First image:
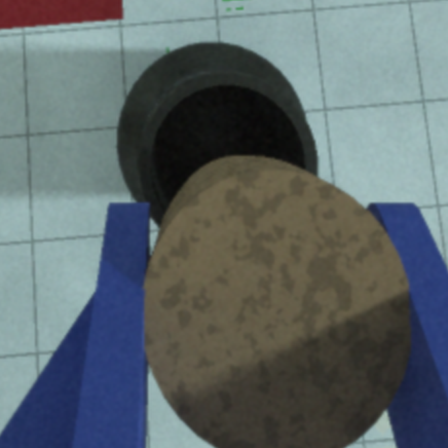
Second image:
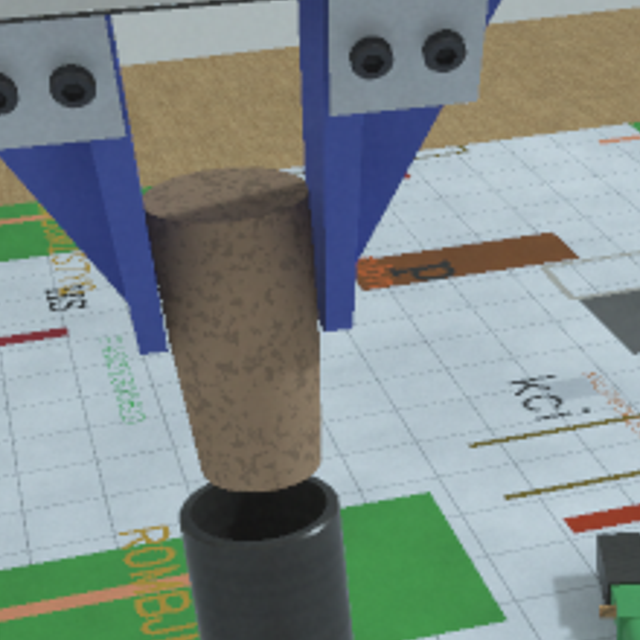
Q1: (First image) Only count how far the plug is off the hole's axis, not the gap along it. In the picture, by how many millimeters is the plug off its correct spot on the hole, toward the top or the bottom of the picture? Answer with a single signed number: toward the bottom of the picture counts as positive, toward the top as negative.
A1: +7 mm
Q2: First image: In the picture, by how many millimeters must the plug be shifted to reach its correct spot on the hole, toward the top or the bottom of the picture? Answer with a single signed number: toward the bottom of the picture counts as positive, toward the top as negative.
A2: -7 mm
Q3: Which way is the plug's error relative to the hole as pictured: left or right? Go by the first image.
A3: Right
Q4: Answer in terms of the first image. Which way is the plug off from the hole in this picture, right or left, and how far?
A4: Right, 1 mm
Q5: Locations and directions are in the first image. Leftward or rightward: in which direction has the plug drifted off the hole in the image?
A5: Rightward
